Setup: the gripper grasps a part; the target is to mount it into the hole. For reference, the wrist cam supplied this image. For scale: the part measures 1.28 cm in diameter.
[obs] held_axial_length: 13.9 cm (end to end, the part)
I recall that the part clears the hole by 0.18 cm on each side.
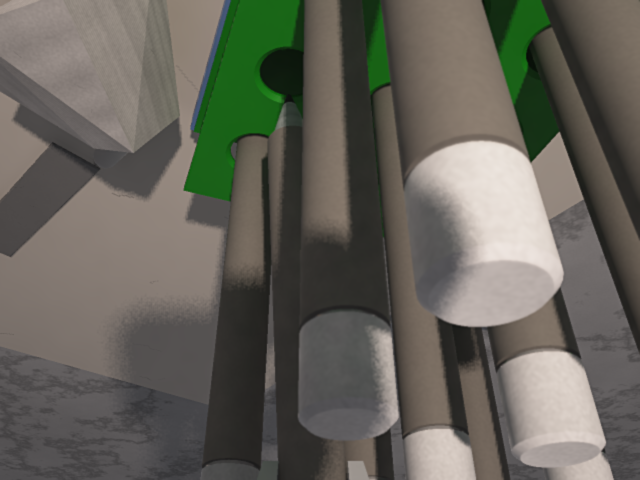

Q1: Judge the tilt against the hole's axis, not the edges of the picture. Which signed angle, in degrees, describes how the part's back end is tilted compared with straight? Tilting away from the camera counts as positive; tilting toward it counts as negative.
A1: +4°
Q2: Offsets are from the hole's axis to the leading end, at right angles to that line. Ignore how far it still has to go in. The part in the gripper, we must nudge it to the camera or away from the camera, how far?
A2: To the camera, 4.6 mm.
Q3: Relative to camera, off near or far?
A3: Far
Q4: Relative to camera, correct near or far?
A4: Near
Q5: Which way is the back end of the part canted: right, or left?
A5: It's canted right.
